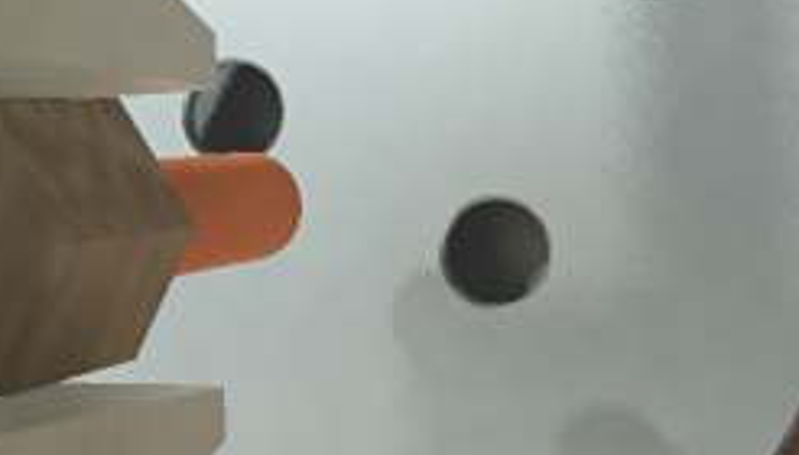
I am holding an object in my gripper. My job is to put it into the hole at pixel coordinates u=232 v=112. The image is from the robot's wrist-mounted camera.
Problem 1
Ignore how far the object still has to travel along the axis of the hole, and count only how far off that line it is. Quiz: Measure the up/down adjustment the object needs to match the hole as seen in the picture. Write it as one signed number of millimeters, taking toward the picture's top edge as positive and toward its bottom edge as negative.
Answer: +5.3 mm

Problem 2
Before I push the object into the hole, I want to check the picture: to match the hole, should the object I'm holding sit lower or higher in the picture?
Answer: higher

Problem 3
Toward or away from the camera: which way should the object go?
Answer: Away from the camera

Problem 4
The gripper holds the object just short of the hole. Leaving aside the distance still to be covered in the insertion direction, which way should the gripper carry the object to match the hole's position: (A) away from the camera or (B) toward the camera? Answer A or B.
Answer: A

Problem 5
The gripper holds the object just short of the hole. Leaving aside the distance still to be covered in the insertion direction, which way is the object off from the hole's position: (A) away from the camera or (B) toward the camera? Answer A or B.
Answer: B

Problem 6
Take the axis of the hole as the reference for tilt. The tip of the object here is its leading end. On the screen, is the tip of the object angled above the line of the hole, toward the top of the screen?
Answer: Yes

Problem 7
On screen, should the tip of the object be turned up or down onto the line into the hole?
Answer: down
